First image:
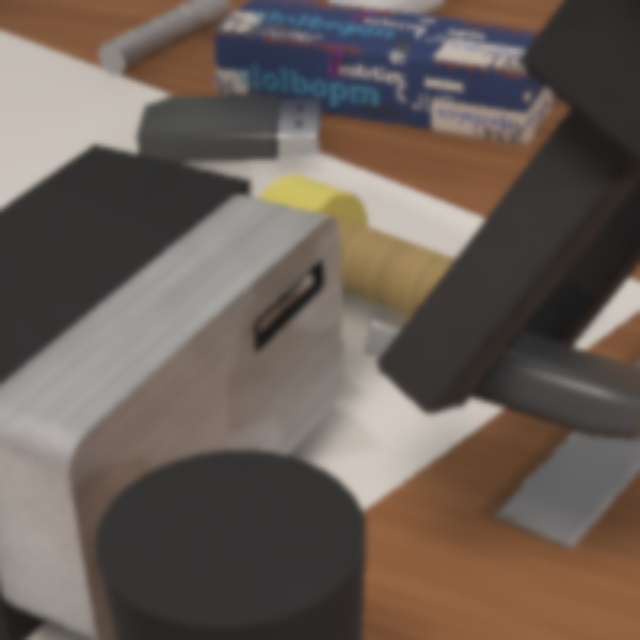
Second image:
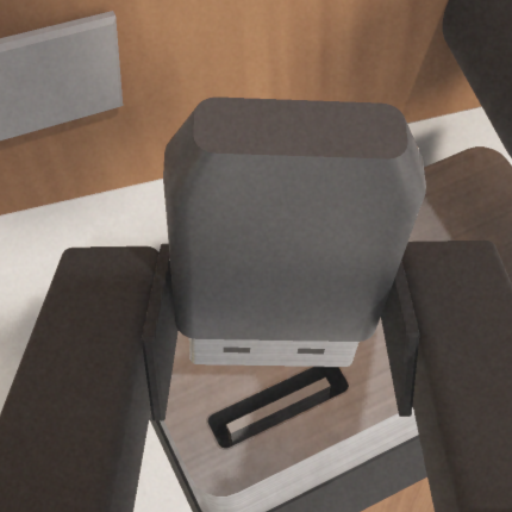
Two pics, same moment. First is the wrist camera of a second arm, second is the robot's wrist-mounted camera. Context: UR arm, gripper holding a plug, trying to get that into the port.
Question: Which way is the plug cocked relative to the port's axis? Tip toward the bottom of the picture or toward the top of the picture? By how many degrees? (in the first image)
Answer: up, 1°
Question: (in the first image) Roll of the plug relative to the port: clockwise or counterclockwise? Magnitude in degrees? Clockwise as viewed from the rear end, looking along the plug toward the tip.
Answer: clockwise, 26°
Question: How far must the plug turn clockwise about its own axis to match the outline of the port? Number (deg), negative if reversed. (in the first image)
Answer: -26
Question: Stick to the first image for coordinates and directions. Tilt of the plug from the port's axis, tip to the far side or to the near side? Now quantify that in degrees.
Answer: far side, 4°
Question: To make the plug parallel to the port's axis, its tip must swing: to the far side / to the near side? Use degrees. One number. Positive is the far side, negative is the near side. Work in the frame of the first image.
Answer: -4
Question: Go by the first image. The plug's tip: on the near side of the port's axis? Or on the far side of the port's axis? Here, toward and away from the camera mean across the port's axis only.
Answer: far side
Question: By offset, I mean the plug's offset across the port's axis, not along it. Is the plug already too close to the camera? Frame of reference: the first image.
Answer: No
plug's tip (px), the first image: (400,333)
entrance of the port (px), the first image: (289,304)
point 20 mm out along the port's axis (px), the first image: (397,334)
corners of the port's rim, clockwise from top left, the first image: (252,322), (323,257), (324,288), (254,354)
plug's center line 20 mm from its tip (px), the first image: (510,367)
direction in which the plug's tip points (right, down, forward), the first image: [-0.84, -0.27, 0.47]
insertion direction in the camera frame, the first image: [-0.87, -0.26, 0.41]
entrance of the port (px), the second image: (279,403)
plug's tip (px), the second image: (271,348)
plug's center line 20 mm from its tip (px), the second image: (281,272)
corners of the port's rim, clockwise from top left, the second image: (205,417), (333,357), (351,388), (221,451)
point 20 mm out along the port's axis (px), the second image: (278,347)
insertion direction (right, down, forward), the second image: [0.00, 0.47, 0.88]
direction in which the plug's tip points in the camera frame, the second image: [-0.07, 0.48, 0.88]
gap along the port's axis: 2.00 cm
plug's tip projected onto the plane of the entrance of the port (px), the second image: (272,403)
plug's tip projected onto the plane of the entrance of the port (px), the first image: (292,304)
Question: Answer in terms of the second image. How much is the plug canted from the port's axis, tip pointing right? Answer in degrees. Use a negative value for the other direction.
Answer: -4
